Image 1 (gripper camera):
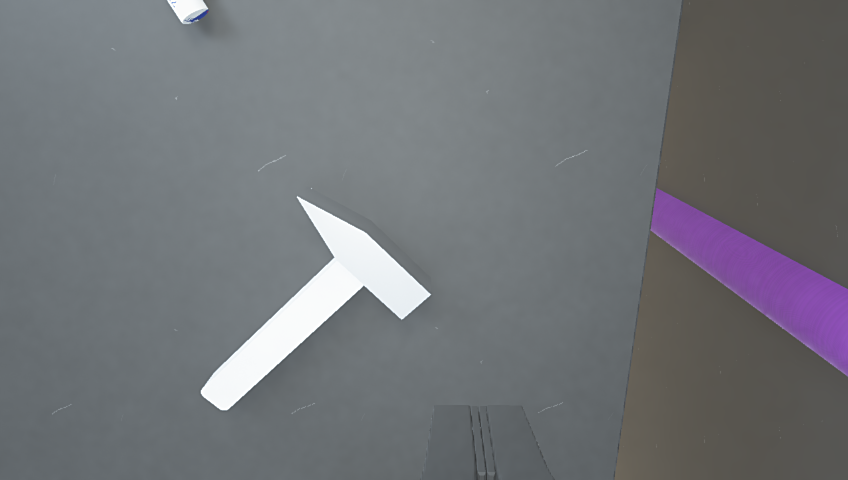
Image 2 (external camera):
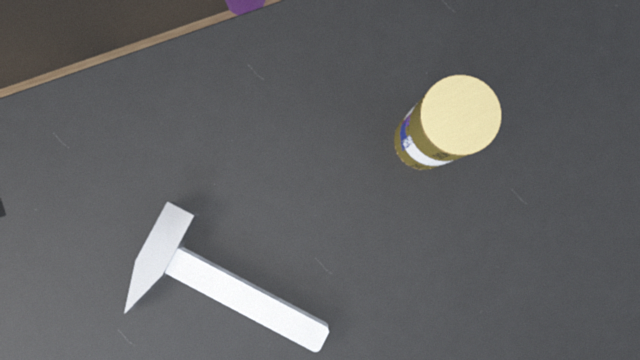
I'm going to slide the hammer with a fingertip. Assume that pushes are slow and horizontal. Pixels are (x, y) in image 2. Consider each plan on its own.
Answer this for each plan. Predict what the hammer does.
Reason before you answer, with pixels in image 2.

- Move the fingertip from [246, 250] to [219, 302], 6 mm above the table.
Center of mass: [170, 254]
Looking along the push, its line passes 57 mm left of the center of mass.
Pushing on the left turns it clockwise.
Answer: It slides, and turns clockwise by about 30° (seen from above).

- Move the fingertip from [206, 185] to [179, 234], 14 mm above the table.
Center of mass: [170, 254]
The line of the push goes through the center of mass.
That leaves almost no lever to turn it.
Answer: It slides along with almost no turn.

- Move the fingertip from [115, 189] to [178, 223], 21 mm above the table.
Center of mass: [170, 254]
Looking along the push, its line passes 28 mm left of the center of mass.
Pushing on the left turns it clockwise.
Answer: It slides, and turns clockwise by about 30° (seen from above).

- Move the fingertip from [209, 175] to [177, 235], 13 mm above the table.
Center of mass: [170, 254]
Looking along the push, its line passes 2 mm right of the center of mass.
That leaves almost no lever to turn it.
Answer: It slides along with almost no turn.
